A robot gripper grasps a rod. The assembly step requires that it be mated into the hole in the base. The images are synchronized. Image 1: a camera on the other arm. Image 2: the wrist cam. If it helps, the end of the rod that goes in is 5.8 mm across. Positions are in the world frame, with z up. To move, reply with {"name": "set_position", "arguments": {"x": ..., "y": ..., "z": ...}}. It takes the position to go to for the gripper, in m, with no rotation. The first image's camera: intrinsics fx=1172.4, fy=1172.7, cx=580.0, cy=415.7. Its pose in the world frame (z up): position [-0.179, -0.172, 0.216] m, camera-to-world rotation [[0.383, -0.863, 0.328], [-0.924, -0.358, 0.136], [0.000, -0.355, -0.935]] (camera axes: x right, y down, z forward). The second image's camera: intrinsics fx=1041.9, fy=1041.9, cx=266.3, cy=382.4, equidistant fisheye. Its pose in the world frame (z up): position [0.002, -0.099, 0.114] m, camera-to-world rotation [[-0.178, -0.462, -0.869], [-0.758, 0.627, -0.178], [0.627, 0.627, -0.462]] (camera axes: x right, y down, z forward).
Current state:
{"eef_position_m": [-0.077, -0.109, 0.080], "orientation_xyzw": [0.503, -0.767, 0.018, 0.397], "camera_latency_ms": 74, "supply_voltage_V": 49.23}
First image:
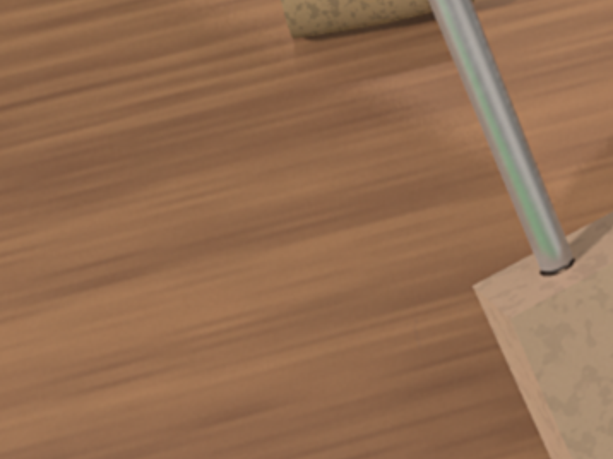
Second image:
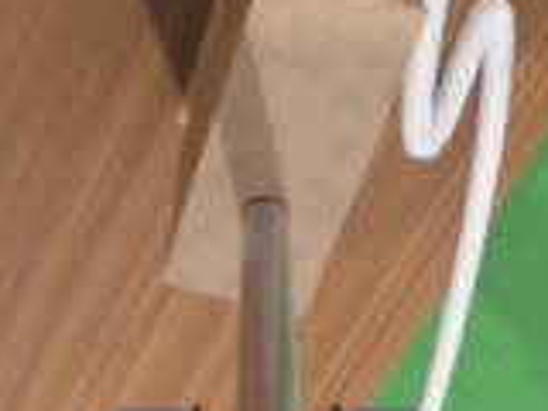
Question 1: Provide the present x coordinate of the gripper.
-0.077
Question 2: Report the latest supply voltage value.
49.23 V
